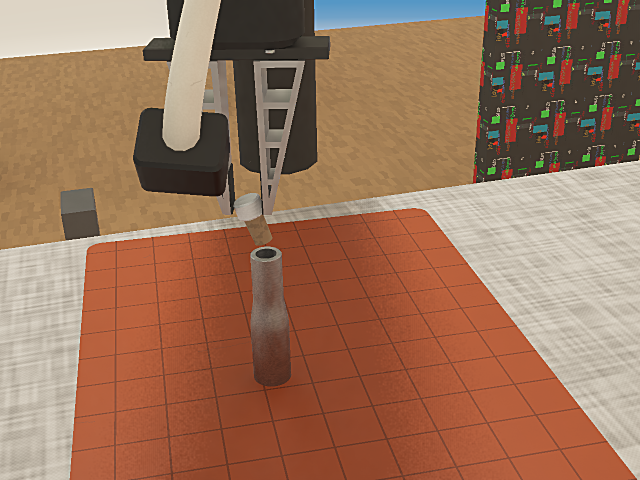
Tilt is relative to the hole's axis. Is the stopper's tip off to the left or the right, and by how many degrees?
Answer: The right, 19°
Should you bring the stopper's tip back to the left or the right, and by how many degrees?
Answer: The left, 19°
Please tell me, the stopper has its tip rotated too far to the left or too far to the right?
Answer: Too far to the right.
